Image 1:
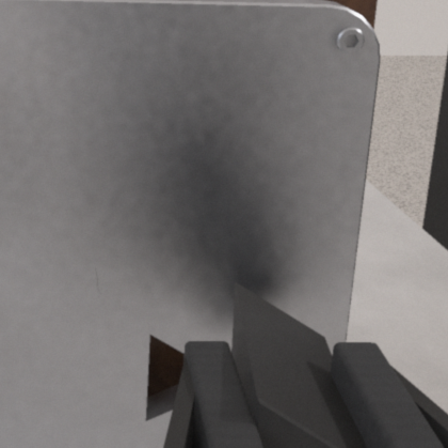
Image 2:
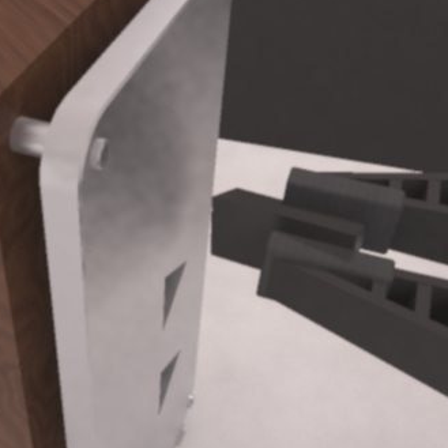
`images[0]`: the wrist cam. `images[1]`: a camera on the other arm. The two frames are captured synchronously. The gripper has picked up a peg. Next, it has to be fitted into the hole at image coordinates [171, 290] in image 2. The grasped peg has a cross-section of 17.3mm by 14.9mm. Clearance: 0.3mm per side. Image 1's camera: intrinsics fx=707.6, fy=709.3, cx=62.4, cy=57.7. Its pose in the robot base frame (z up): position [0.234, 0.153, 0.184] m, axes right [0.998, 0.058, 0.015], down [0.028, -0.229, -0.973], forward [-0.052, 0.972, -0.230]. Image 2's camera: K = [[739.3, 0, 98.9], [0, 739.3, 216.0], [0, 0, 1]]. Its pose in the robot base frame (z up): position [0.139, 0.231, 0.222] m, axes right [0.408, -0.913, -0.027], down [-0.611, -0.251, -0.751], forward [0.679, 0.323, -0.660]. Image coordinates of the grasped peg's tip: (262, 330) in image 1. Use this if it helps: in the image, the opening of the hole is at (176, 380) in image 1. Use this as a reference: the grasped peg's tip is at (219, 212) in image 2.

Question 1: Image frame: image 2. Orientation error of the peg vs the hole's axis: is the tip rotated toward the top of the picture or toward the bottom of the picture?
up

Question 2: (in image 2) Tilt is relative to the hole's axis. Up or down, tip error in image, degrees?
Up 1.7°

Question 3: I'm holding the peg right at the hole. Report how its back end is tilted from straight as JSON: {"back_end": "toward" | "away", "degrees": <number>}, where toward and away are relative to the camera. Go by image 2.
{"back_end": "toward", "degrees": 5.5}

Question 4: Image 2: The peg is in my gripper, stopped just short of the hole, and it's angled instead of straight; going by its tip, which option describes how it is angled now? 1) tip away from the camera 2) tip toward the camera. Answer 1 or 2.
1

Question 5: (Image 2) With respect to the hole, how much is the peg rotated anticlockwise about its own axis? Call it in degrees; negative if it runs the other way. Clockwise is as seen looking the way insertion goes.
0.8
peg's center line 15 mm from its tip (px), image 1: (275, 387)
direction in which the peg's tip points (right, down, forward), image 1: [0.15, -0.18, 0.97]
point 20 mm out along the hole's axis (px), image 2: (258, 316)
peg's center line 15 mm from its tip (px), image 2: (284, 231)
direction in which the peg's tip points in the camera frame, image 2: [-0.87, -0.27, 0.41]
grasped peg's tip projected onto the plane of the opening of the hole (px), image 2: (194, 206)
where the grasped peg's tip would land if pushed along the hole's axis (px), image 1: (255, 310)

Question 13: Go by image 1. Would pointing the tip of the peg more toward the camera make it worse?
No

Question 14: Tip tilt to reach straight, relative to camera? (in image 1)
3.9° toward the camera.

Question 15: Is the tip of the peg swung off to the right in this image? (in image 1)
Yes.

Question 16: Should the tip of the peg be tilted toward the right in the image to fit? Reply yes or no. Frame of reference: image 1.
no
